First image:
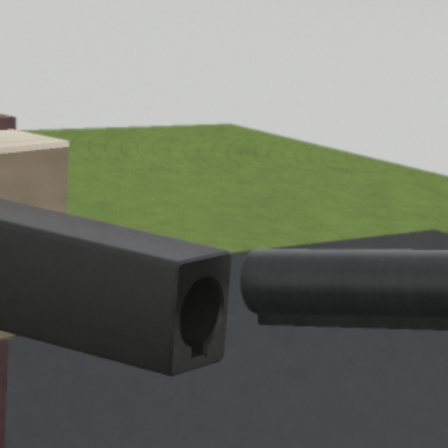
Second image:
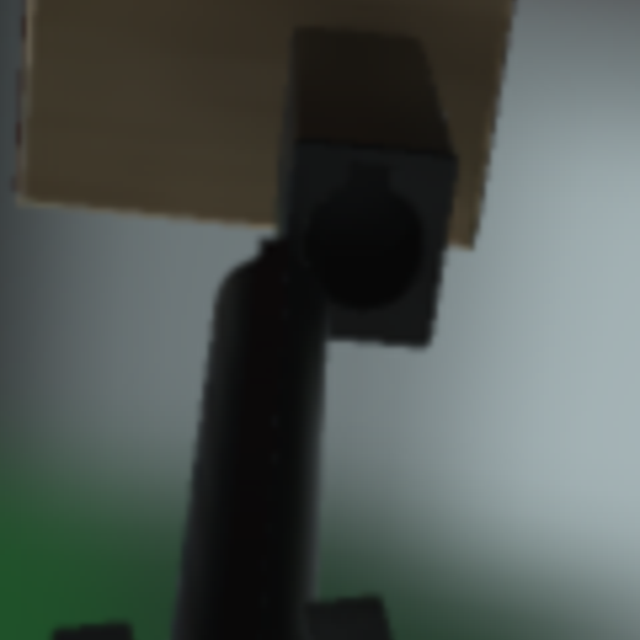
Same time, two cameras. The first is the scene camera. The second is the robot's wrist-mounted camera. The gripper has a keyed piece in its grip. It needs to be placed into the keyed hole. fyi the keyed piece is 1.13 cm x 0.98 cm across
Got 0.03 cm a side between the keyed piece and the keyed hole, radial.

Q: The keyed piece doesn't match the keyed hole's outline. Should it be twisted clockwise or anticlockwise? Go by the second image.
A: clockwise

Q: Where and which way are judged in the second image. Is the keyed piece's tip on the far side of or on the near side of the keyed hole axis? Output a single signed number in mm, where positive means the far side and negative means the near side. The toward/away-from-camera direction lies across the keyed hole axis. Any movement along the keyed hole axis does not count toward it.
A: 4

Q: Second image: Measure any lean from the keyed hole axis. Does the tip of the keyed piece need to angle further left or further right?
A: Further left

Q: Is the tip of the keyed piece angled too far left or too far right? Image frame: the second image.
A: Too far right

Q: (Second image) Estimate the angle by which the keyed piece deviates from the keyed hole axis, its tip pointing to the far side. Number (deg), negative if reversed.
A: -10

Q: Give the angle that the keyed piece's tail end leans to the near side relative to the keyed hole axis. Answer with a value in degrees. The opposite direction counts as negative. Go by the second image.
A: -10

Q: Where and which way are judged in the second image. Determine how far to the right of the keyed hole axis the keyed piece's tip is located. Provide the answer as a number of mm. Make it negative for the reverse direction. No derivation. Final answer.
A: -8

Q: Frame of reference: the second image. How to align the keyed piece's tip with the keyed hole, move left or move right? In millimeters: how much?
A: 8 mm right
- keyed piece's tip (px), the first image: [258, 281]
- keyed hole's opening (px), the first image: [202, 313]
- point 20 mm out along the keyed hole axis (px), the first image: [316, 341]
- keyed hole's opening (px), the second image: [363, 246]
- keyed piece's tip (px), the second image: [271, 307]
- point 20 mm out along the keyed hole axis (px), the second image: [371, 317]
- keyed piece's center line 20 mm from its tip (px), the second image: [260, 428]
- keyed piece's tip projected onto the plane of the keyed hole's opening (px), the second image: [271, 291]
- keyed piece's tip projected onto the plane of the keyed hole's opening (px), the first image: [232, 275]
